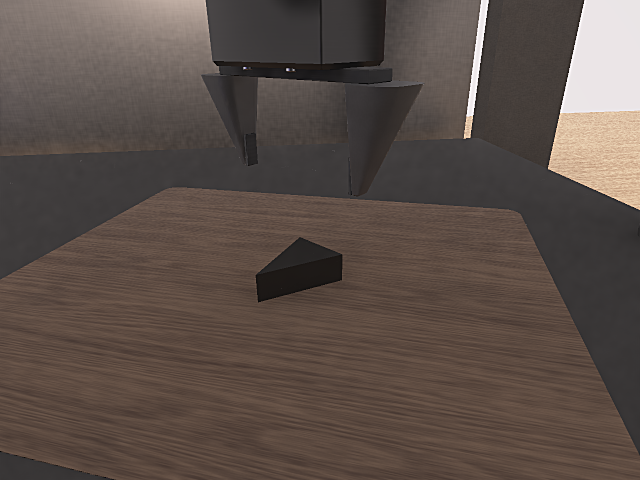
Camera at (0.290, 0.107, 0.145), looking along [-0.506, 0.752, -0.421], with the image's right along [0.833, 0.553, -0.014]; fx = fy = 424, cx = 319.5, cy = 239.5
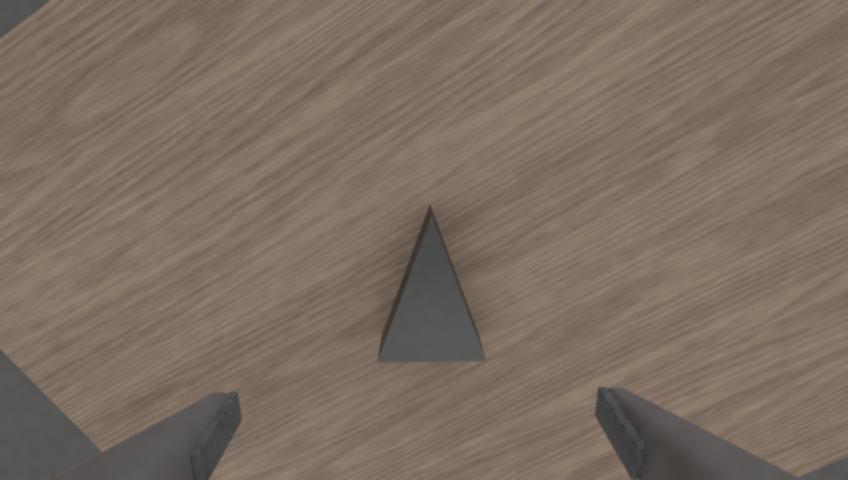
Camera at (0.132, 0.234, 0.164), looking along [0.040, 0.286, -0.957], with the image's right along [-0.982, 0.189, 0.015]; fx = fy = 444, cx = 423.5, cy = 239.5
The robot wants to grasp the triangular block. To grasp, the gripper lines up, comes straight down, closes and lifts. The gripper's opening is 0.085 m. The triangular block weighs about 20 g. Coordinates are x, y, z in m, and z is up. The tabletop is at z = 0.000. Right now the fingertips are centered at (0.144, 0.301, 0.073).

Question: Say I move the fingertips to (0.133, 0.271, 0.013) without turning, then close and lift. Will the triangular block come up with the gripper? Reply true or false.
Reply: true
